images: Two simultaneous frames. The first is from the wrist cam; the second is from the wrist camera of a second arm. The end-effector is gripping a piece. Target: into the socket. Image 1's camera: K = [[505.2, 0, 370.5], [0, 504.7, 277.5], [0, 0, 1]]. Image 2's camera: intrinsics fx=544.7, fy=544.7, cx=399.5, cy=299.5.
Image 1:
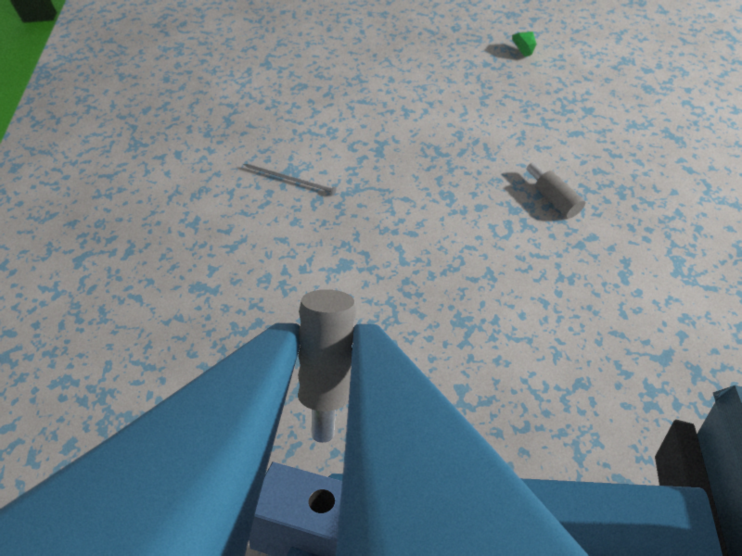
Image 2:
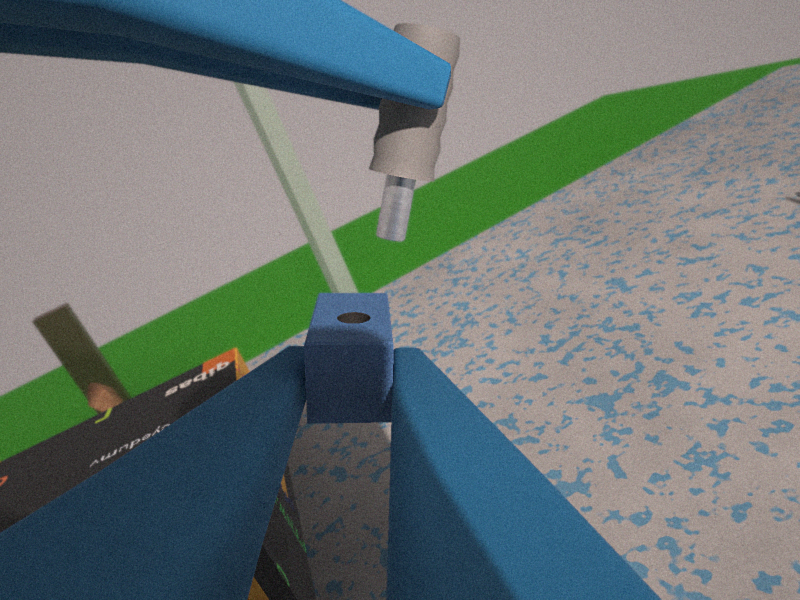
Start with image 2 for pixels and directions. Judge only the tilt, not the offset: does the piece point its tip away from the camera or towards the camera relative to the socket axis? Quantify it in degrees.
Towards, 1.3°
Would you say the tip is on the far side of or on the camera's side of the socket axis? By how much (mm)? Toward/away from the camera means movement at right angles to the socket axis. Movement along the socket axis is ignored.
Far side, 2.3 mm
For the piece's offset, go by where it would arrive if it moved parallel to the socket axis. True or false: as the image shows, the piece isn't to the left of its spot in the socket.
True
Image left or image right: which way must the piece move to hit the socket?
Image left
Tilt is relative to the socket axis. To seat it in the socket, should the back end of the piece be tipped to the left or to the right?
left
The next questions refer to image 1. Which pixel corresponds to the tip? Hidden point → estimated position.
(322, 435)
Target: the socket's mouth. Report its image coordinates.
(321, 501)
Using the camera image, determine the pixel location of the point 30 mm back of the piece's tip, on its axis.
(326, 327)
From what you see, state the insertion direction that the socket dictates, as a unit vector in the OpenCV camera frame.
[-0.04, 0.84, 0.54]
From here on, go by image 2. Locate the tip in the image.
(390, 237)
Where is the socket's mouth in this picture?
(353, 317)
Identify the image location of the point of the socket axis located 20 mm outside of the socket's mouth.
(352, 216)
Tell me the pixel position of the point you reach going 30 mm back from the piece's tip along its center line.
(420, 72)
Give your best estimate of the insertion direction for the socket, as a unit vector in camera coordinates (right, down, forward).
[-0.02, 0.95, 0.31]
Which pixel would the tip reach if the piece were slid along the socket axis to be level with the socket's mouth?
(389, 313)
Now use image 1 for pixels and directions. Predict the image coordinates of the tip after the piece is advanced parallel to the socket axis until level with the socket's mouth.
(323, 475)
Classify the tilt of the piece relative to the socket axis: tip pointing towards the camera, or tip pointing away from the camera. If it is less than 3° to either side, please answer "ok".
Towards
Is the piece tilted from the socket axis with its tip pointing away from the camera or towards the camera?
Towards
